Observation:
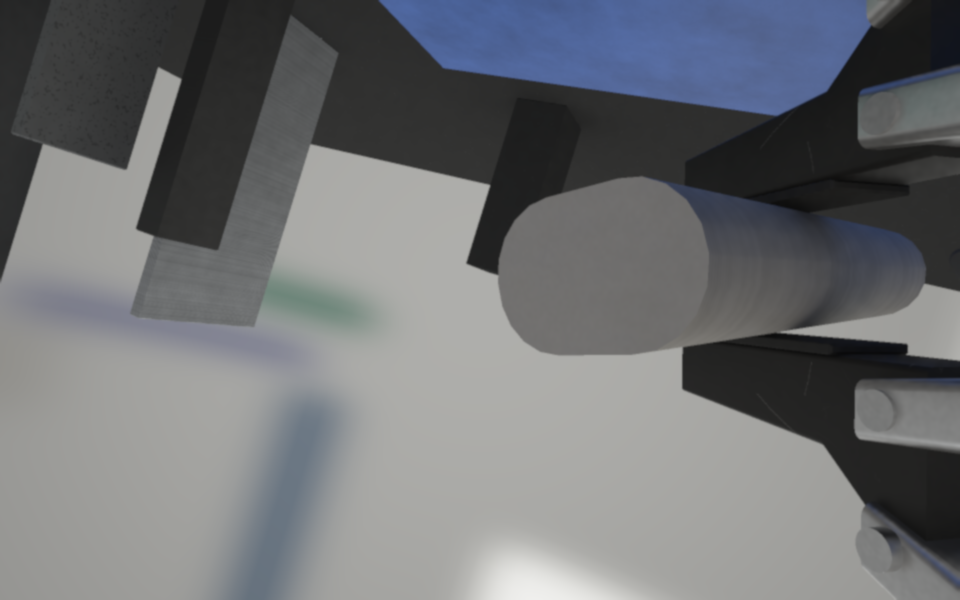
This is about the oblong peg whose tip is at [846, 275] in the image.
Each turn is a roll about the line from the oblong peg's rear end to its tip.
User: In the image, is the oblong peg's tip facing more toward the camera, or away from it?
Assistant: Away

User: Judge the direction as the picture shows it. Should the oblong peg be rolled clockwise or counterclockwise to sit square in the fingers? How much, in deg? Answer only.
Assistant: 5° clockwise

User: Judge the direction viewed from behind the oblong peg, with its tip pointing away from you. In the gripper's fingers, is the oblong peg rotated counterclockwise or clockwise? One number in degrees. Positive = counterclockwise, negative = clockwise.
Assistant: 5

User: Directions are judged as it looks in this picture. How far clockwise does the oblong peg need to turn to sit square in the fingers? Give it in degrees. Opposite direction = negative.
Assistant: 5

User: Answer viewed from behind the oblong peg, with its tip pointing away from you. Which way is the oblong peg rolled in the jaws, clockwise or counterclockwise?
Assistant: Counterclockwise
